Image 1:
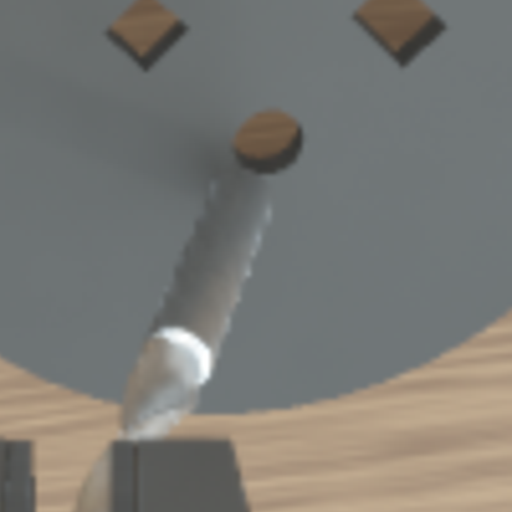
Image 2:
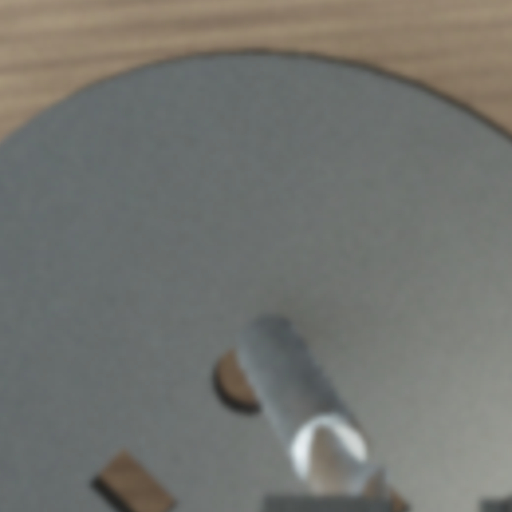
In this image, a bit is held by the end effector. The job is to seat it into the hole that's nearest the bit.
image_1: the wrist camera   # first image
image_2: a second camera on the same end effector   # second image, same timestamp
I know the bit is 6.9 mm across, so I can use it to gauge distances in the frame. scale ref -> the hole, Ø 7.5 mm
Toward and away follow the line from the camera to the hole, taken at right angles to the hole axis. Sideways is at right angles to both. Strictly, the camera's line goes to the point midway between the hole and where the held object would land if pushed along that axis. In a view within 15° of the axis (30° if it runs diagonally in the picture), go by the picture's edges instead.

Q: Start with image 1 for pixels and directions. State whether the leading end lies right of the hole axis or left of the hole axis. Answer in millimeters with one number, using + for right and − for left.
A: -4.1
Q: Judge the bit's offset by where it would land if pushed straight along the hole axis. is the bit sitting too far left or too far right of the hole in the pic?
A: too far left
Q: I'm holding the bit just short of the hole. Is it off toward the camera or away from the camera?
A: It's off away from the camera.
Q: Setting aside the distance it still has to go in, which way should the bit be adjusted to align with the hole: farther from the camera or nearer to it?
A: Nearer
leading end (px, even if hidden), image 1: (243, 194)
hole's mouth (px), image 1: (268, 143)
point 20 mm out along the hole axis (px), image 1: (300, 239)
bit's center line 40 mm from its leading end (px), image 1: (155, 409)
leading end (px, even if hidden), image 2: (267, 345)
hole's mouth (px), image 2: (246, 381)
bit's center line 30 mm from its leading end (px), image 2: (327, 445)
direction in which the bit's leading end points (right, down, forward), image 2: [-0.16, -0.11, 0.98]
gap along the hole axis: 2.2 mm
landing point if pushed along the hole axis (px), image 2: (271, 338)
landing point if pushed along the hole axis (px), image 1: (240, 184)
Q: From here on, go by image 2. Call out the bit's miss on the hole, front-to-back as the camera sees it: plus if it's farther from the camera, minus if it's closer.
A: -5.5 mm
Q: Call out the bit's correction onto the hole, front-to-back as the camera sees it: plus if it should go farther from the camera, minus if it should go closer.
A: +5.5 mm
